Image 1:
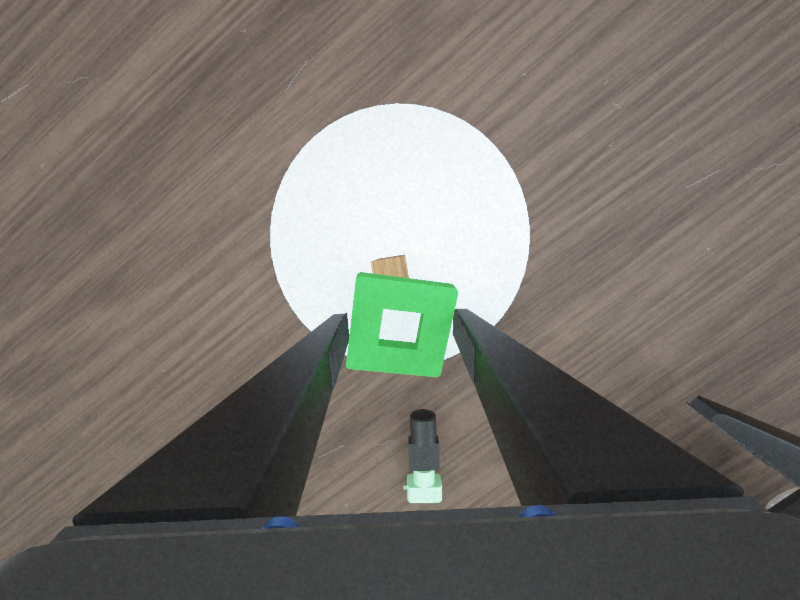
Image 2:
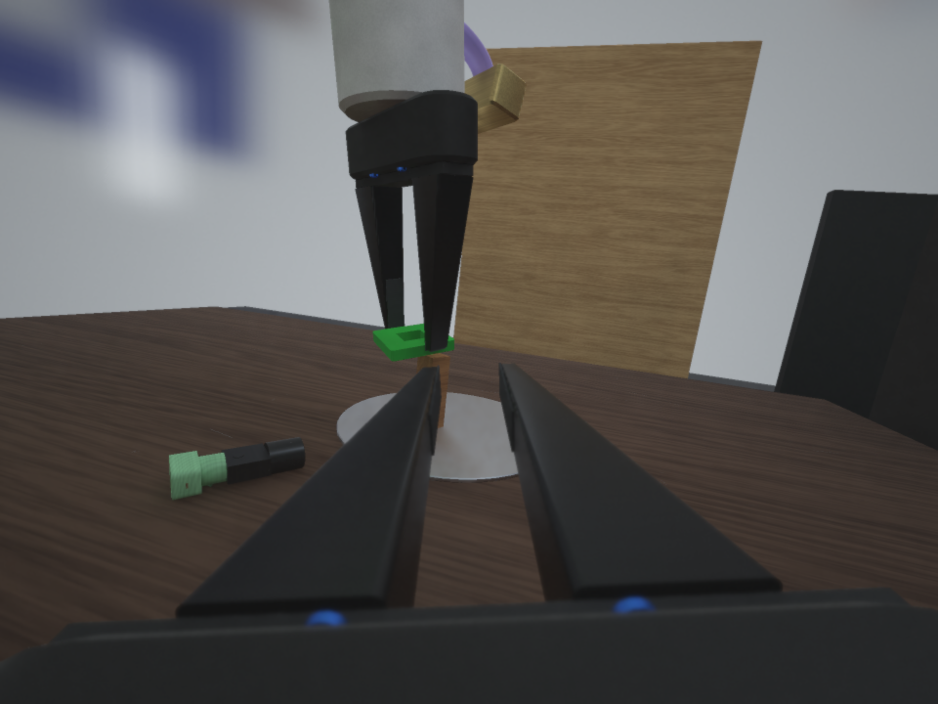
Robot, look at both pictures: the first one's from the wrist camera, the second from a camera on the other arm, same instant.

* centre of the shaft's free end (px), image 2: x=434, y=354

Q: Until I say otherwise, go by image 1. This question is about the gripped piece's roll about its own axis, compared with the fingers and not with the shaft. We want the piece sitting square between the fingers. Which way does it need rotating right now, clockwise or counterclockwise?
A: It needs rotating counterclockwise, by 11°.

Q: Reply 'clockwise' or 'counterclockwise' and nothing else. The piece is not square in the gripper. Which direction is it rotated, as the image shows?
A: clockwise
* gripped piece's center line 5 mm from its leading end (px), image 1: x=400, y=327
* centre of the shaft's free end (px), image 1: x=390, y=276

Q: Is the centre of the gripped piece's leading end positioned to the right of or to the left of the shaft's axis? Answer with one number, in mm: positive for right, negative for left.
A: 4.2

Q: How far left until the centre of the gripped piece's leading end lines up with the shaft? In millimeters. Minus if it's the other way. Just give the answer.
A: 4.2
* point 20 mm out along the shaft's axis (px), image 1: x=388, y=280
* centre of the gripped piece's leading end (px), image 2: x=413, y=345

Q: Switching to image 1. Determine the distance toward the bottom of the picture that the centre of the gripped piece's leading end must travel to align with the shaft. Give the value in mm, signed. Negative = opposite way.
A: -20.6

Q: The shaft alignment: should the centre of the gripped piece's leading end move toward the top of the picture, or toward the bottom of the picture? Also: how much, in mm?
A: 20.6 mm up

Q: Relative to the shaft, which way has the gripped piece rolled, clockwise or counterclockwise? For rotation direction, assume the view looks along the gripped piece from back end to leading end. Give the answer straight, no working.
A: clockwise

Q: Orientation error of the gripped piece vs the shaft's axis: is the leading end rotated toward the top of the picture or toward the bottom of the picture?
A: up

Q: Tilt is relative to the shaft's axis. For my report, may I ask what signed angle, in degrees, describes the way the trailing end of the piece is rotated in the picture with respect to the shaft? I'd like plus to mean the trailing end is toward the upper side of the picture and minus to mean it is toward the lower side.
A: -11°
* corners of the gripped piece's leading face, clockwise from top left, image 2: x=372, y=340, x=430, y=331, x=455, y=350, x=392, y=362
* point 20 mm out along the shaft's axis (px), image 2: x=436, y=327
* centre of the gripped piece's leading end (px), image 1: x=399, y=323
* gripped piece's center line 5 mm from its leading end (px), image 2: x=412, y=338
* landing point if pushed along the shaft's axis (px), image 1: x=399, y=319

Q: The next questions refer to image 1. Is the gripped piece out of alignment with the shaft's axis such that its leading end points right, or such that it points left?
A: left

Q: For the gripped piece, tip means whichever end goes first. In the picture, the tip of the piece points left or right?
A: left
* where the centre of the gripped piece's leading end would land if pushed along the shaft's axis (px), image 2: x=412, y=357

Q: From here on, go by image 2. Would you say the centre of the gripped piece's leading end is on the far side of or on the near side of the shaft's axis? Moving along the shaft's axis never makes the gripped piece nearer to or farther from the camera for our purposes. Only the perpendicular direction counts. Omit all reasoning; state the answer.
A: near side

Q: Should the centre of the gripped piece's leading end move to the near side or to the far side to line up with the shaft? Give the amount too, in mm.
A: 14.4 mm to the far side

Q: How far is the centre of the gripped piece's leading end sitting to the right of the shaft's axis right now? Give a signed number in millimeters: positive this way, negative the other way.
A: -15.4
